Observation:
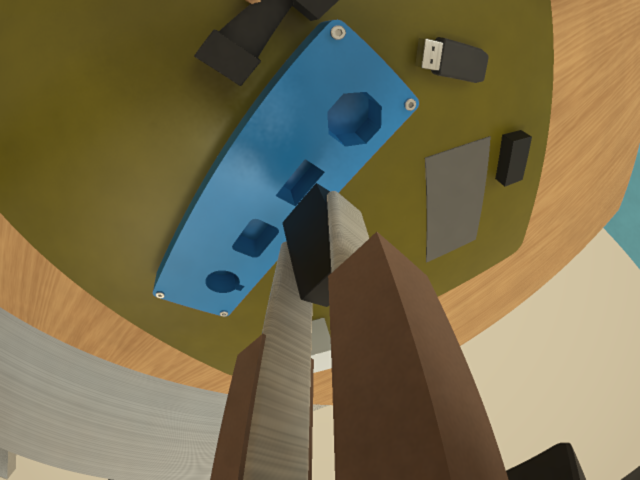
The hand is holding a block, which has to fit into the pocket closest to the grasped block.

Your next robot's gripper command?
It's lined up and straight, so push it straight in.
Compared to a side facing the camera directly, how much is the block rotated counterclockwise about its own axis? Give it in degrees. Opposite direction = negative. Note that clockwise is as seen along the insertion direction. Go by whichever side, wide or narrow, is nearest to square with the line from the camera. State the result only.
34
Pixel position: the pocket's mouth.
(299, 183)
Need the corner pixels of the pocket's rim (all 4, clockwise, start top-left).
(305, 158), (325, 172), (295, 206), (275, 195)
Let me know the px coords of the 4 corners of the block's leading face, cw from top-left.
(316, 182), (337, 195), (303, 232), (282, 222)
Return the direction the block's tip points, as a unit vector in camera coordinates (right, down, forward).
[-0.24, -0.66, 0.71]
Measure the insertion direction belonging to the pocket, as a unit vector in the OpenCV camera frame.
[-0.24, -0.66, 0.71]
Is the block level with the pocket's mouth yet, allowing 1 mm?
no
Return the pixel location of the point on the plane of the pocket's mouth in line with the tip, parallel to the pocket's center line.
(300, 183)
